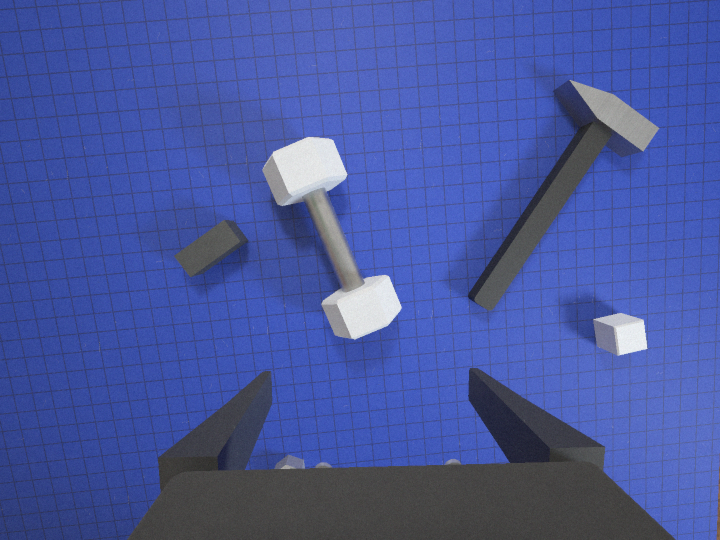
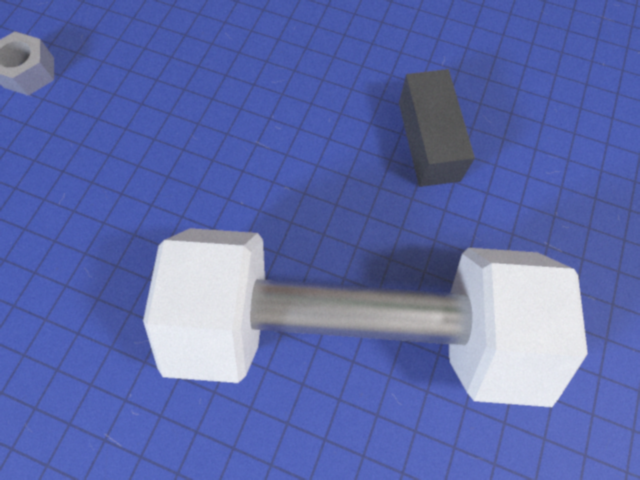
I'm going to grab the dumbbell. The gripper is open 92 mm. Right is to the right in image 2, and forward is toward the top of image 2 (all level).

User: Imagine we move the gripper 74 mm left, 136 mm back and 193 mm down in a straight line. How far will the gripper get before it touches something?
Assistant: All the way
